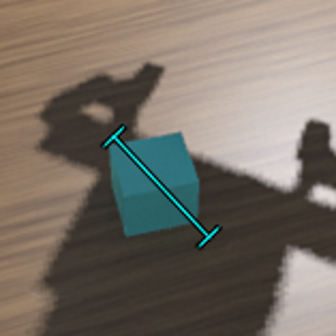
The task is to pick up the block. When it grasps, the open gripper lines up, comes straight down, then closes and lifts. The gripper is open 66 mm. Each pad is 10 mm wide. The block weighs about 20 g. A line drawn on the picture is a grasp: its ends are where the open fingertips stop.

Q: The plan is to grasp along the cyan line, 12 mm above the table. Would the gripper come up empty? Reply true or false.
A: false
